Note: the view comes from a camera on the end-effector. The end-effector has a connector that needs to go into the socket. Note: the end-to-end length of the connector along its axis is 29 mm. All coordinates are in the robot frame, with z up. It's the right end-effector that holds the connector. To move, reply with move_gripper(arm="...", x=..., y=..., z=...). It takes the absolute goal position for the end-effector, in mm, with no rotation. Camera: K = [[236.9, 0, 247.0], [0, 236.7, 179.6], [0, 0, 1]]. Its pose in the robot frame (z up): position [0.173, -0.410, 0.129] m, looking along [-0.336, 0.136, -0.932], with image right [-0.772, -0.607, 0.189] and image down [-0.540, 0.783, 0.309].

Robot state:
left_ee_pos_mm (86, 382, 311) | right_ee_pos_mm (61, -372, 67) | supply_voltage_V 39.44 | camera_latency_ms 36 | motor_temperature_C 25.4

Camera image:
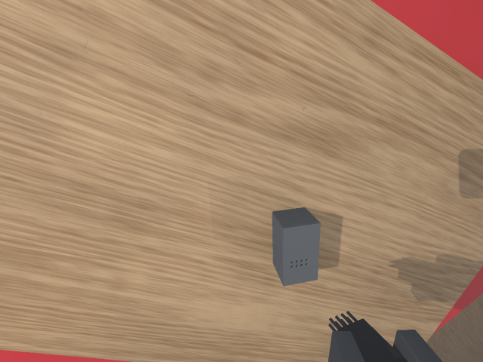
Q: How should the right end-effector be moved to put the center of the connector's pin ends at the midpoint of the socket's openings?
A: move_gripper(arm="right", x=58, y=-369, z=19)
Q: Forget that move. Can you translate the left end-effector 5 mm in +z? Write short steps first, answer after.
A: Now at (86, 382, 311)
Move by (0, 0, 5)
x: 86 + 0 = 86
y: 382 + 0 = 382
z: 311 + 5 = 316
Answer: move_gripper(arm="left", x=86, y=382, z=316)
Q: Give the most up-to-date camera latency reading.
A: 36 ms
